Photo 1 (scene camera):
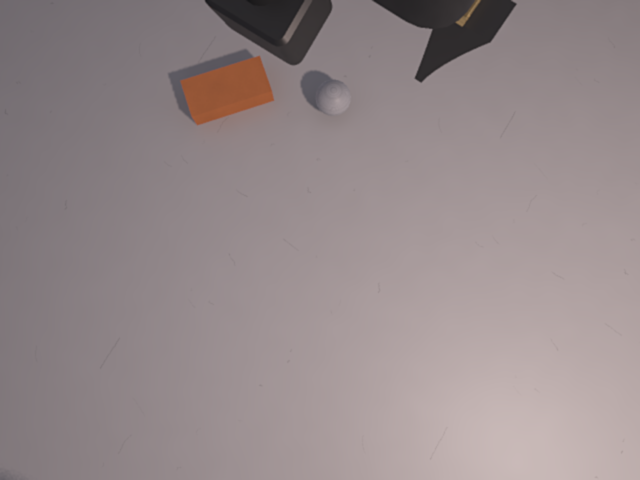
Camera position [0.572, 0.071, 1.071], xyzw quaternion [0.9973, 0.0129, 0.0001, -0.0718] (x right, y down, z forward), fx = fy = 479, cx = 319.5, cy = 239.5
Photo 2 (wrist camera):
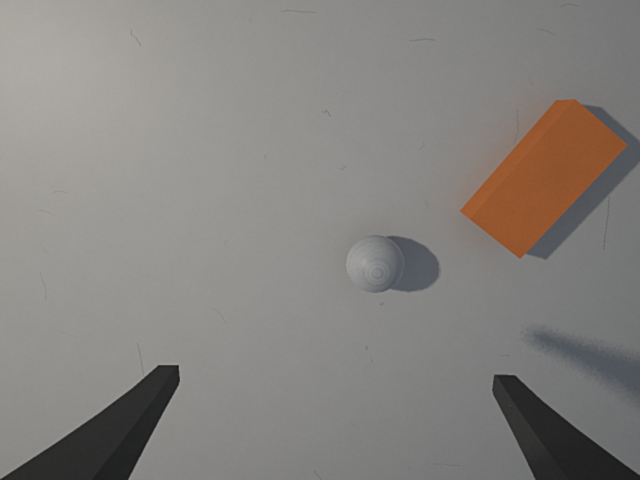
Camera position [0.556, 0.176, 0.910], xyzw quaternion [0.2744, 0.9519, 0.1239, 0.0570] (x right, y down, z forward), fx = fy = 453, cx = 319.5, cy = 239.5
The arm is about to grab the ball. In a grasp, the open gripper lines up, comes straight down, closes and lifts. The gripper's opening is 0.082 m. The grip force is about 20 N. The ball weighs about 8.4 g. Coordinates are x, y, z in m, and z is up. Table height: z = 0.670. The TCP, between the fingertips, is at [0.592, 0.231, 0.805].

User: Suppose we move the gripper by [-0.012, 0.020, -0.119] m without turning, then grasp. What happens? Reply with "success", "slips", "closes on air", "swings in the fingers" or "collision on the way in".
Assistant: success

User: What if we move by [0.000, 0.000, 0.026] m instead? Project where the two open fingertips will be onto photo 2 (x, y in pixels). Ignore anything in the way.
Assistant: [137, 441] and [534, 455]

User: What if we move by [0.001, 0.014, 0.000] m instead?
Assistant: [206, 413] and [512, 423]
